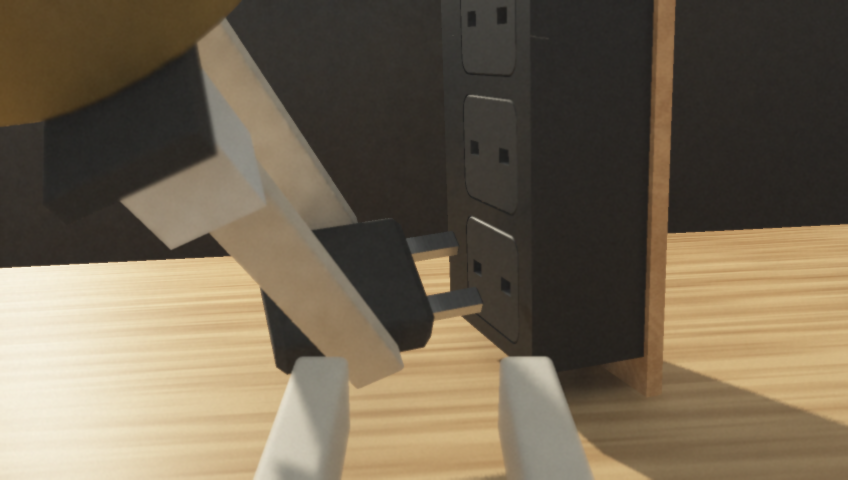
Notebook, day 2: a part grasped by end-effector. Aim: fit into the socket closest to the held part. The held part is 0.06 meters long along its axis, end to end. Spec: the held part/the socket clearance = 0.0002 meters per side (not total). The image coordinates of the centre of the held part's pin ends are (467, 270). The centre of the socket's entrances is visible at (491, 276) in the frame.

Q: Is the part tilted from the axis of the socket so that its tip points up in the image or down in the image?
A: Up
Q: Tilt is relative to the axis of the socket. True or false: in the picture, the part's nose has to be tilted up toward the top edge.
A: False
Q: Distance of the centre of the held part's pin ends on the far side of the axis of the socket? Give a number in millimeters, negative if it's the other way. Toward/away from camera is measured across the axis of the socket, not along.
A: -4
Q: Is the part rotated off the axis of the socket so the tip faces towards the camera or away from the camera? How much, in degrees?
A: Towards, 3°
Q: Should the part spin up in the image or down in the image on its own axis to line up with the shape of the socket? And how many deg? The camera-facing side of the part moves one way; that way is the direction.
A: Up, 36°
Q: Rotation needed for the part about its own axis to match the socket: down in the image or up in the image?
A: Up
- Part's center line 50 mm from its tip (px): (300, 299)
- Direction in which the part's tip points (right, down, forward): [0.95, -0.16, 0.25]
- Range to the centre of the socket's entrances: 24.4 cm
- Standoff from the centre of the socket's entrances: 8 mm
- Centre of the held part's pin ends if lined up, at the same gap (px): (464, 280)
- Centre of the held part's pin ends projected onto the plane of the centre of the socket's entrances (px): (494, 266)
